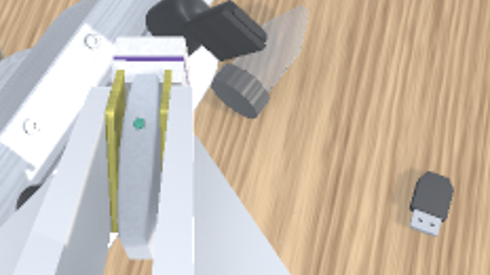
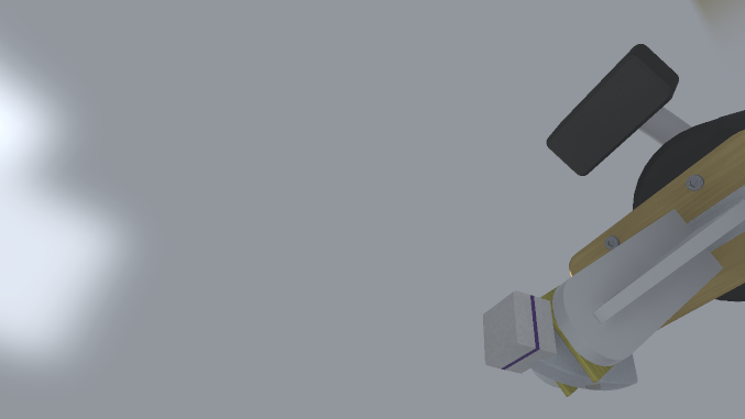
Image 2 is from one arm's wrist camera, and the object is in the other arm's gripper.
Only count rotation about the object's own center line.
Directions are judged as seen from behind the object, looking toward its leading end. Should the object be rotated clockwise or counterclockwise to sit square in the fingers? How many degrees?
Clockwise, 4°
